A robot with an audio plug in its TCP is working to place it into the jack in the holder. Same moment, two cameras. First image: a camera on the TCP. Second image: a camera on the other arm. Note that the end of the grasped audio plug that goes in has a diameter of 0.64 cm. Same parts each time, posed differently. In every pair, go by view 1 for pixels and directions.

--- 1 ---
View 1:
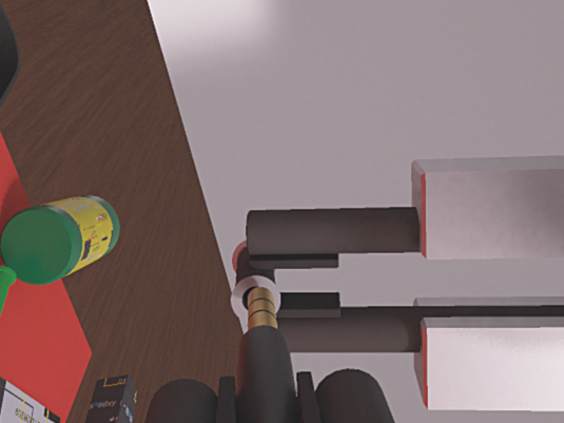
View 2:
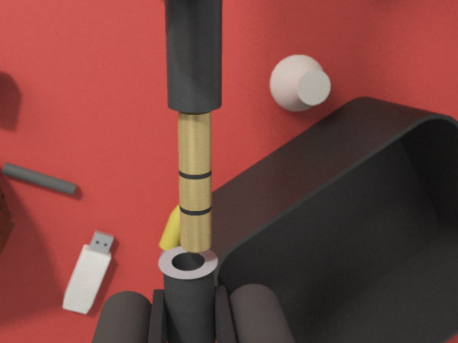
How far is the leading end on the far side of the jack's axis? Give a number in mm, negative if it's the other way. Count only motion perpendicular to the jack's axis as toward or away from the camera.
-2
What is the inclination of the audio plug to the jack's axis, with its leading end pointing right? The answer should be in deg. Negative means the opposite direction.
-0.2
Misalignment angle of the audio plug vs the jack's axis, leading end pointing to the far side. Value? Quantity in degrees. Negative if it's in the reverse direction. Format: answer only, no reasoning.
1.5

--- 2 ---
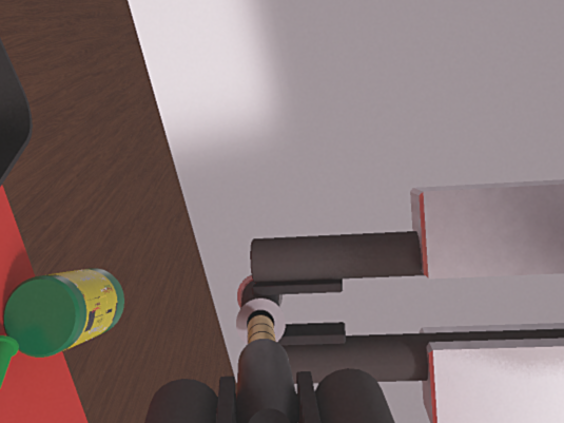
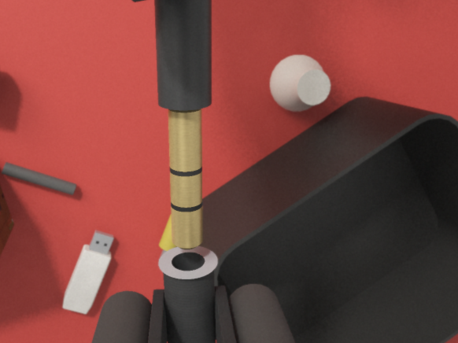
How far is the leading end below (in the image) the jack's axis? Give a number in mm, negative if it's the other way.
0
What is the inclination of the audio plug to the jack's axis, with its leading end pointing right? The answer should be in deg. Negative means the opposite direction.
-0.7
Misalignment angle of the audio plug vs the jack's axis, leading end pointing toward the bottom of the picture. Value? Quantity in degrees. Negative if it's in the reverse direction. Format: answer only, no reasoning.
1.4

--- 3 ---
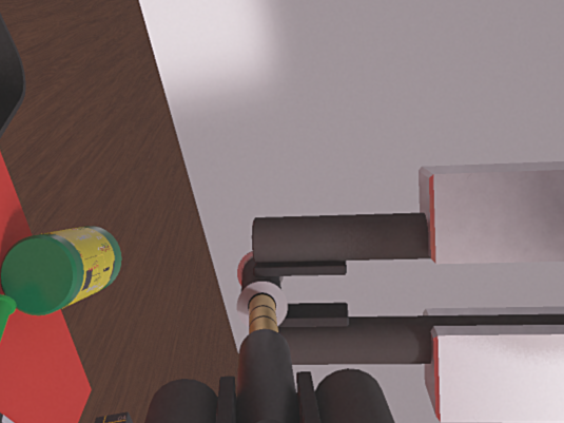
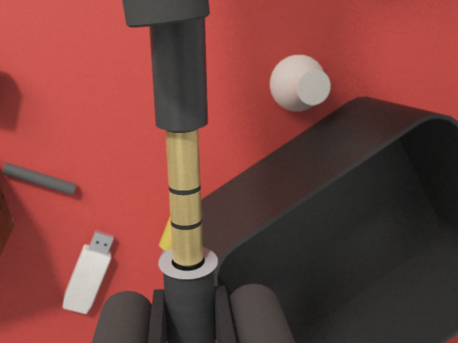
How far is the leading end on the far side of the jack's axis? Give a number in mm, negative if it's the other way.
0
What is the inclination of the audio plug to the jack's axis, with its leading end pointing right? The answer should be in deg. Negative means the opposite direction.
0.0
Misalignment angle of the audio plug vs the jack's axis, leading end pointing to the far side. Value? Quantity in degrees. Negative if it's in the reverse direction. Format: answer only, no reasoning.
0.0

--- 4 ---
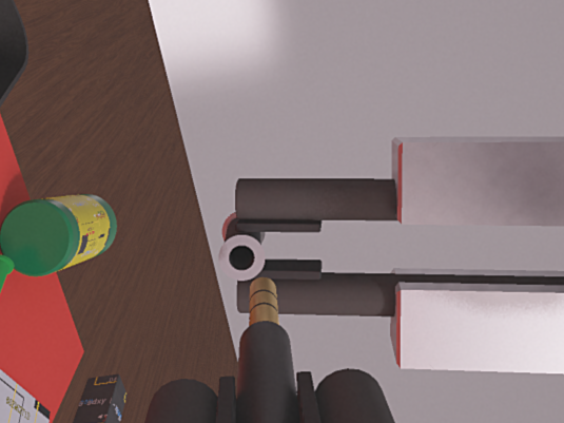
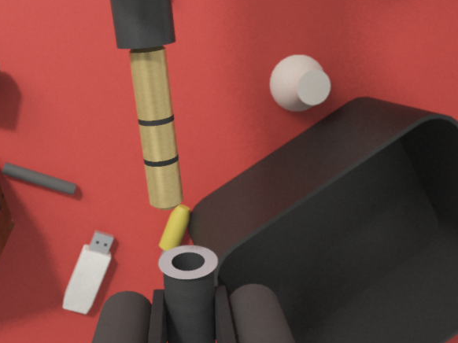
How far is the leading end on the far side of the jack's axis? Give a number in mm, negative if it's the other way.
3
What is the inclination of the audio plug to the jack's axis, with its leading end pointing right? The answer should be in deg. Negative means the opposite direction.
0.1
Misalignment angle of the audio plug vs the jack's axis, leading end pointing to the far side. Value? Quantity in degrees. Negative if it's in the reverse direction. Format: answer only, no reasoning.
-3.6

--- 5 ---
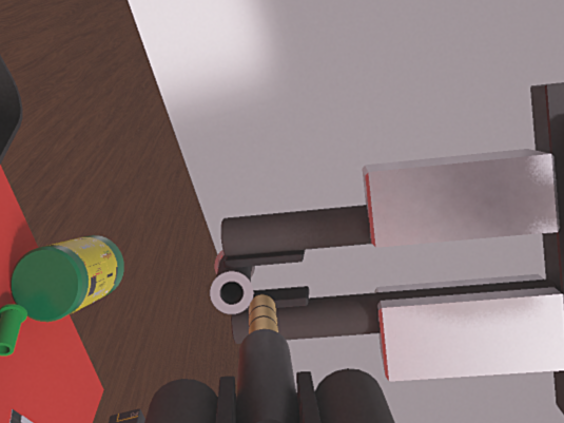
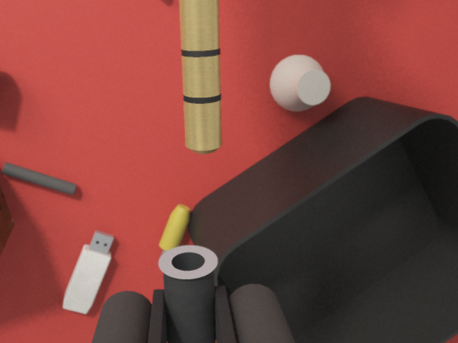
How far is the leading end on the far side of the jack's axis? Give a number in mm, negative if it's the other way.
-5
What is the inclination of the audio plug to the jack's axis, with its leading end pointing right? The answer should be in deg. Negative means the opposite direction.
0.0
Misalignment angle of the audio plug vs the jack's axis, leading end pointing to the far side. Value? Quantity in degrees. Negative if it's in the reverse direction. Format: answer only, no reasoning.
0.0
